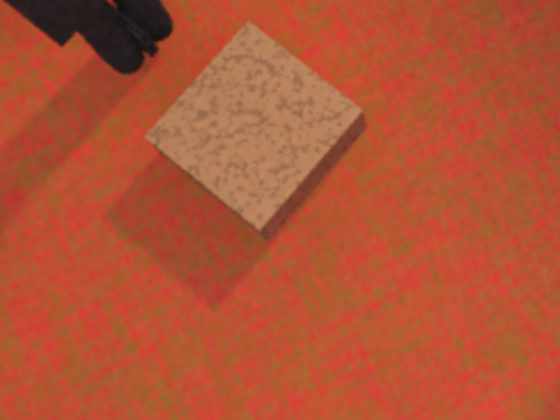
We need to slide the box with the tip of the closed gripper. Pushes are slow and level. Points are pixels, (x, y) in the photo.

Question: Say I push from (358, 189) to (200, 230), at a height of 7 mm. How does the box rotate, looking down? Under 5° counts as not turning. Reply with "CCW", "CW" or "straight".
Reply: CW

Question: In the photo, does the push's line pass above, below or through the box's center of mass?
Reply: Below it

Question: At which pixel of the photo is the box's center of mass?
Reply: (258, 132)

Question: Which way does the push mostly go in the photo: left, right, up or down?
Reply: left
